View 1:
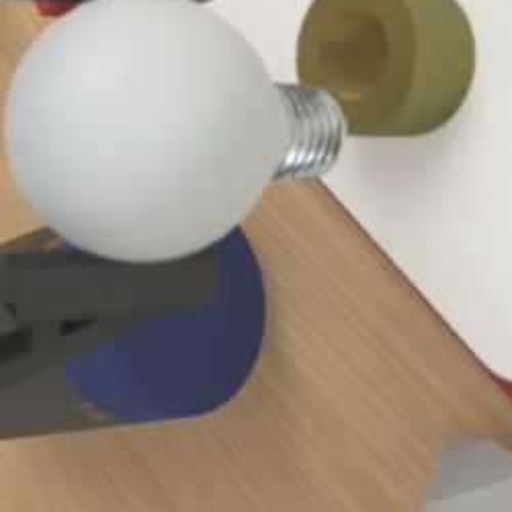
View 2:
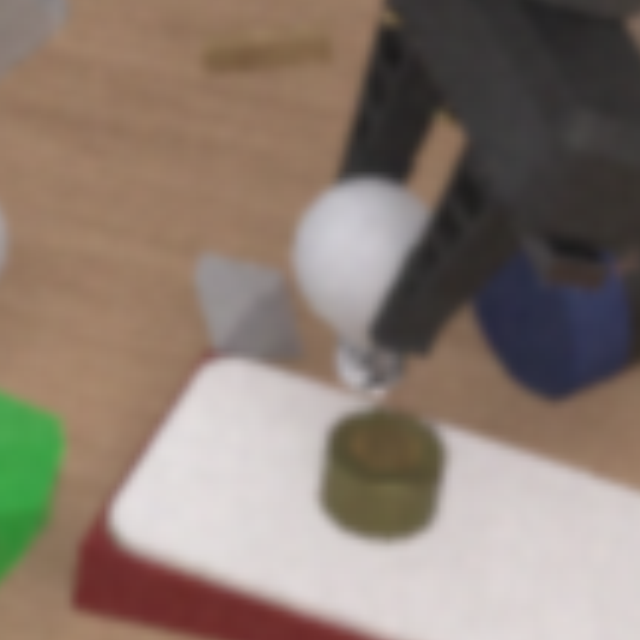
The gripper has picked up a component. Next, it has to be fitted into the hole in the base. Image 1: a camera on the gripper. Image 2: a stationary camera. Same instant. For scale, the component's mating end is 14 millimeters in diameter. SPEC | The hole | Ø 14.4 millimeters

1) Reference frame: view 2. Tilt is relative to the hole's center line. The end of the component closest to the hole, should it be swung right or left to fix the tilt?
It should be swung left.

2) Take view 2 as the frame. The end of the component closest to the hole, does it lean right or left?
It leans right.

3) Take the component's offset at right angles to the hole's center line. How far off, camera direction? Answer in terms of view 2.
11 mm too far from the camera.

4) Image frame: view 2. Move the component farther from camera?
No

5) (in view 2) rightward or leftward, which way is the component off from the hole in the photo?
leftward

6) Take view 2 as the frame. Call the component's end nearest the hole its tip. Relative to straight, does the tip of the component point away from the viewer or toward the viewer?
away

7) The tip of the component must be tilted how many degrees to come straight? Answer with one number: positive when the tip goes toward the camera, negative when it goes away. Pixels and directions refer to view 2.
+4.7°

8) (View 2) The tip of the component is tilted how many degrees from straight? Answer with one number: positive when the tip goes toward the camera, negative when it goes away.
-4.7°
